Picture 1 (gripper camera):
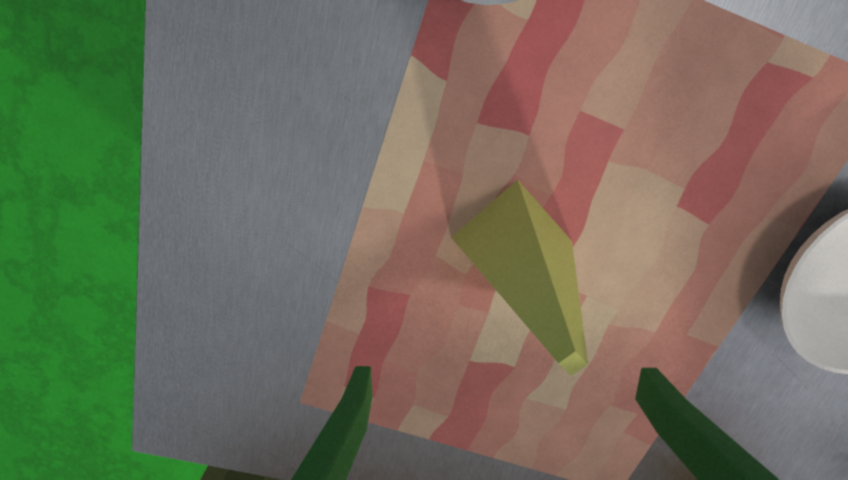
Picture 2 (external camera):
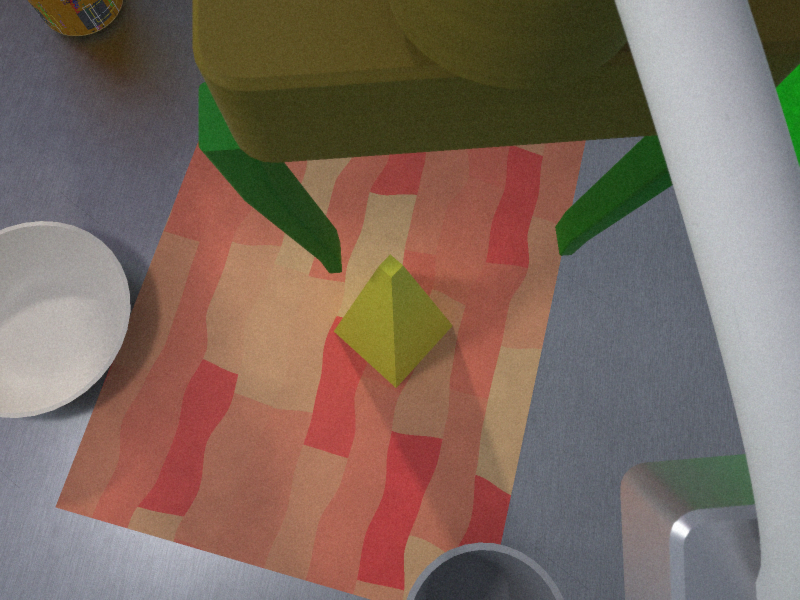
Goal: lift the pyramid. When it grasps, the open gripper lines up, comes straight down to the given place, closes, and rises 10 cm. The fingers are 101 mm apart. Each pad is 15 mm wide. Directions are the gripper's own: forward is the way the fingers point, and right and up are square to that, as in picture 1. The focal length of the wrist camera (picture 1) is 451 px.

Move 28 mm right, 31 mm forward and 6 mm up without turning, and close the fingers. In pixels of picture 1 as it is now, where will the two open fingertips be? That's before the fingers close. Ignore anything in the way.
(443, 326) and (674, 327)

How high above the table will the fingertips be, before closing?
117 mm

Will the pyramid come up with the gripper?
Yes.

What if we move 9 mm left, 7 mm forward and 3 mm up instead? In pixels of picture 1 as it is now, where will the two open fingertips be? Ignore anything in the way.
(350, 365) and (608, 366)
